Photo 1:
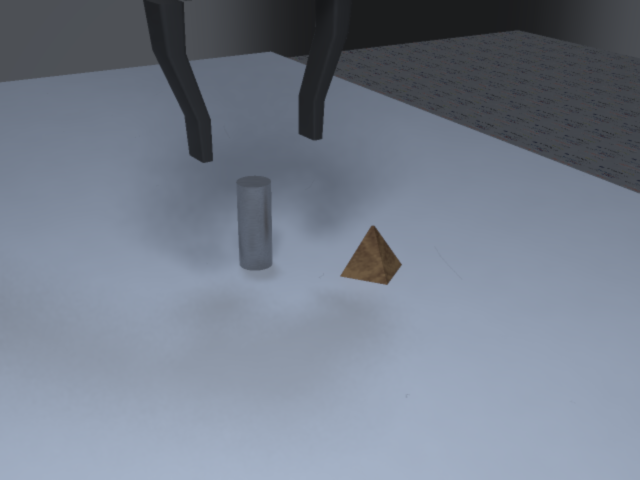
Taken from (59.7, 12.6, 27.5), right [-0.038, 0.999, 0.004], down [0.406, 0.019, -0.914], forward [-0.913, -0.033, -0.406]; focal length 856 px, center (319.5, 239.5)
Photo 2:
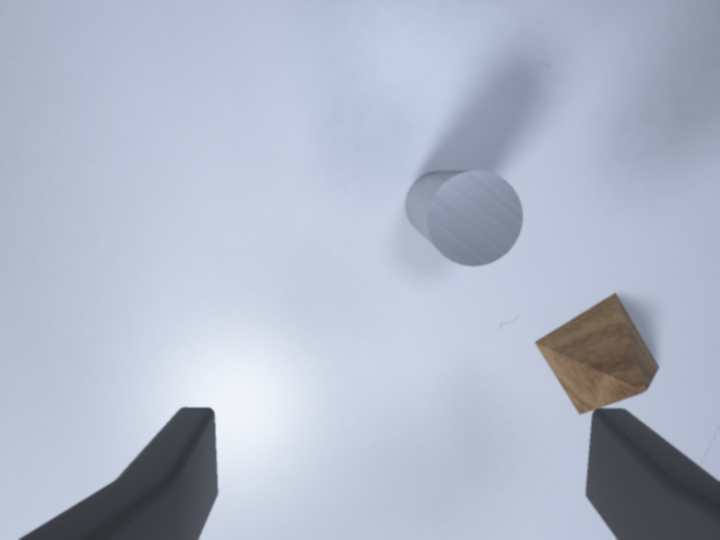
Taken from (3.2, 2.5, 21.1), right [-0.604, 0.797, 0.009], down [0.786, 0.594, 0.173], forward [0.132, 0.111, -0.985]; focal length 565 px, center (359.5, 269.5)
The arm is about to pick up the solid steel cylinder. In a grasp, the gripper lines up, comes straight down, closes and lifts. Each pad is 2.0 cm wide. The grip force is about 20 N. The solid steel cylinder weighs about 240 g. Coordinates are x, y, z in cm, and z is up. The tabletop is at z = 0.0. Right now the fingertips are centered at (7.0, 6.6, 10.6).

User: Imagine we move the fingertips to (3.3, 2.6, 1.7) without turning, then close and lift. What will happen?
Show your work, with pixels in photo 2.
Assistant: Open fingertips: (245, 174) and (464, 176)
Their height above the table: 1.7 cm
Way in: a finger hits the solid steel cylinder at (500, 176).
Answer: A finger hits the solid steel cylinder on the way in.
